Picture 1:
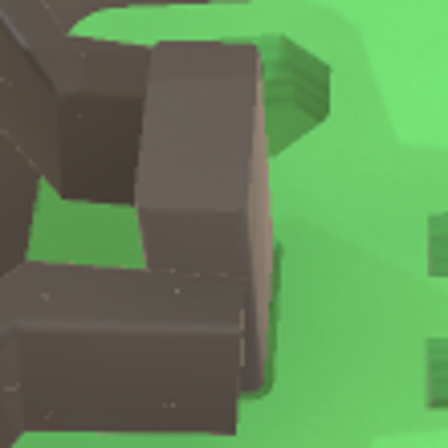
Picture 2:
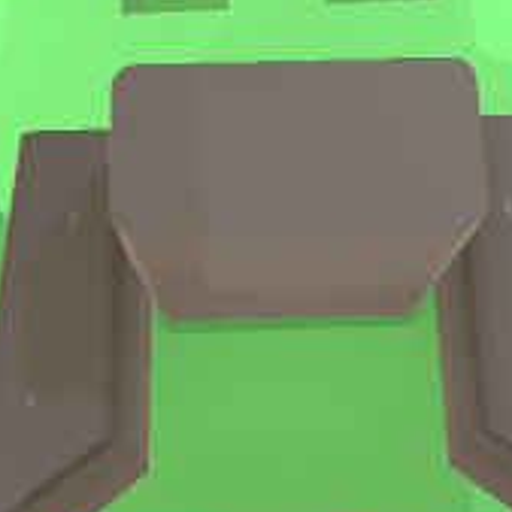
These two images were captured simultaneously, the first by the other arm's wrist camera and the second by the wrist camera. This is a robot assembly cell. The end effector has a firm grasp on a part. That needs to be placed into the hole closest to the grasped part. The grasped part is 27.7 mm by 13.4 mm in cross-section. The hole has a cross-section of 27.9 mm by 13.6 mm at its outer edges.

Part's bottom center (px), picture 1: [220, 309]
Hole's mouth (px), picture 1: [222, 317]
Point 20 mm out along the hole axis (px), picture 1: [195, 216]
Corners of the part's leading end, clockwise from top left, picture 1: [179, 231], [274, 233], [263, 393], [162, 390]
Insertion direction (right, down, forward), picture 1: [0.04, 0.58, 0.81]
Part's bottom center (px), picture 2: [286, 254]
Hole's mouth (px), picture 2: [287, 256]
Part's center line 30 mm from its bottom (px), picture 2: [293, 171]
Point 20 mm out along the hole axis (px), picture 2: [281, 230]
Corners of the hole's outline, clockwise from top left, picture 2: [158, 199], [413, 188], [421, 315], [160, 324]
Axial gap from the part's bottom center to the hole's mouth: 2 mm
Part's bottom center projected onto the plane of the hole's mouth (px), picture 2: [287, 256]
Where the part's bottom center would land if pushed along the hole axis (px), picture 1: [222, 317]

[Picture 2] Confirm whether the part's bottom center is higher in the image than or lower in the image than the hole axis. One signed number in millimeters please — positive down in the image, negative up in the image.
0

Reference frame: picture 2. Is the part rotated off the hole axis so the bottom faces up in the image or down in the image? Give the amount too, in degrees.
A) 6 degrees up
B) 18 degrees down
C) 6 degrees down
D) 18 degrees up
C

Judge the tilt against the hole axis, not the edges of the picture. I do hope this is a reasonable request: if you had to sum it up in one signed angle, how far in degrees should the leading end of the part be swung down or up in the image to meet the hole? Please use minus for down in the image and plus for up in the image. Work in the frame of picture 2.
+6°

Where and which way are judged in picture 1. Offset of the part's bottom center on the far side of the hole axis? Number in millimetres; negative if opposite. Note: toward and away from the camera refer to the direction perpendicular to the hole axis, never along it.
0
